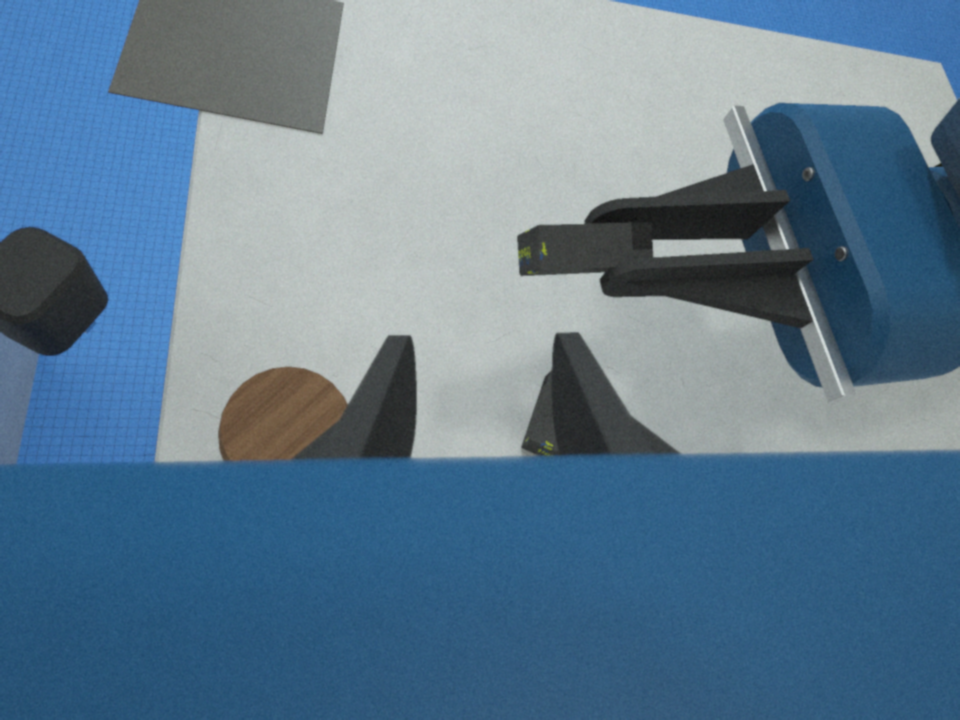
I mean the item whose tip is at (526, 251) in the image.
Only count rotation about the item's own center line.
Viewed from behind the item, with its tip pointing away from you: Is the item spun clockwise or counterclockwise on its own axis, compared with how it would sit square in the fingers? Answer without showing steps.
counterclockwise
